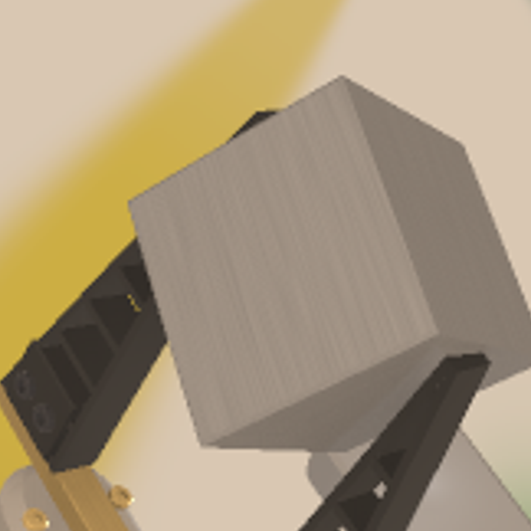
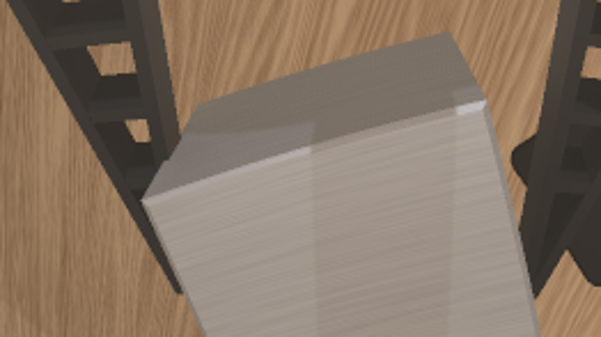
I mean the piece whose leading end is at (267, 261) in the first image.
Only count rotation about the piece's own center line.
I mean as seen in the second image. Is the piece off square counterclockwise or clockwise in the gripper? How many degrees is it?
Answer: counterclockwise, 17 degrees

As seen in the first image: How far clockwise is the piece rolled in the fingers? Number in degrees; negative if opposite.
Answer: 17

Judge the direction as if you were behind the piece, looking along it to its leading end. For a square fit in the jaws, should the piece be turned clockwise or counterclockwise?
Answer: clockwise
